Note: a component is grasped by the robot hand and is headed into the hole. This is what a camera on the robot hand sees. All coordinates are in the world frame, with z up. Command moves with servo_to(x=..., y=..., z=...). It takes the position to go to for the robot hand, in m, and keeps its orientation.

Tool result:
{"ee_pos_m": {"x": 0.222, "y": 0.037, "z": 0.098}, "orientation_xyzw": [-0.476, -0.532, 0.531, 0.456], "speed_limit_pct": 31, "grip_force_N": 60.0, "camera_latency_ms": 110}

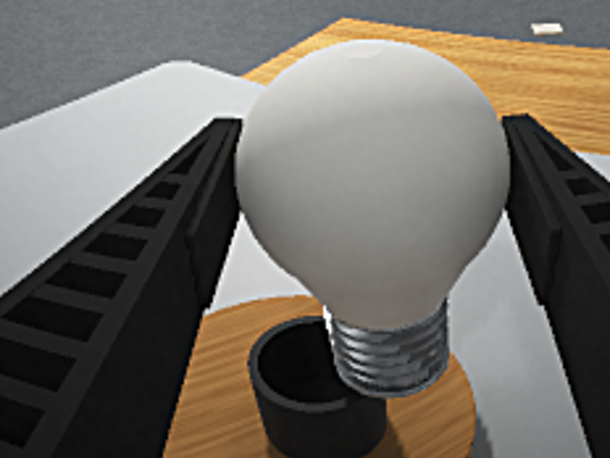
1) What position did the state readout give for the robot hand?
{"x": 0.222, "y": 0.037, "z": 0.098}
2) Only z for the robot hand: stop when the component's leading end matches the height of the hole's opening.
servo_to(x=0.222, y=0.037, z=0.095)
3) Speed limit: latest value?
31%
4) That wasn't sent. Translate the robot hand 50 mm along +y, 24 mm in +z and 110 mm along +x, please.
servo_to(x=0.332, y=0.087, z=0.122)
